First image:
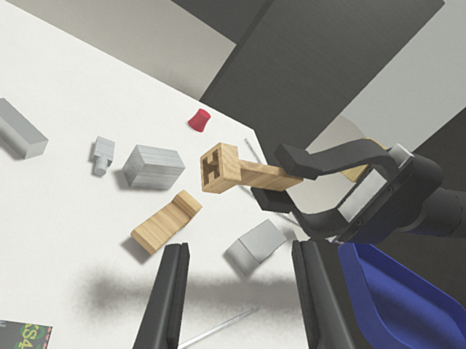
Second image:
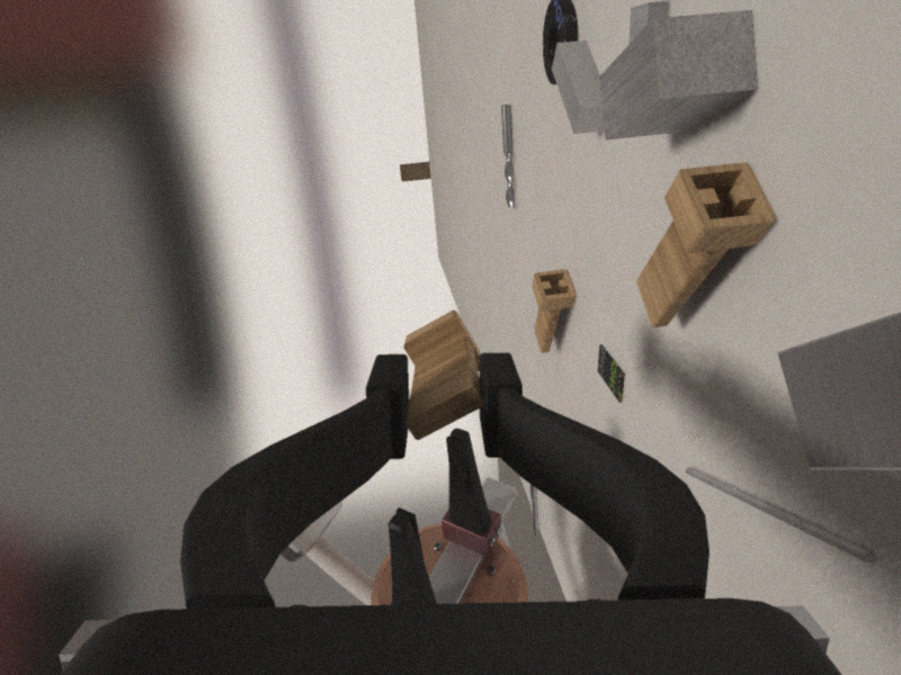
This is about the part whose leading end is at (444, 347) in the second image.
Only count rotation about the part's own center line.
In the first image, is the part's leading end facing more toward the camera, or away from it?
toward

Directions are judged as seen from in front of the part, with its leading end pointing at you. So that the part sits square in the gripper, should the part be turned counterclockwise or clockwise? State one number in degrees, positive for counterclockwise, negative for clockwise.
29

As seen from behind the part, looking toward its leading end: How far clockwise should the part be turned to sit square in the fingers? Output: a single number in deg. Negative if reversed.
29

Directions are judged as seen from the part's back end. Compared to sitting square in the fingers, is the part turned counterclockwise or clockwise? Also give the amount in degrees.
29 degrees counterclockwise
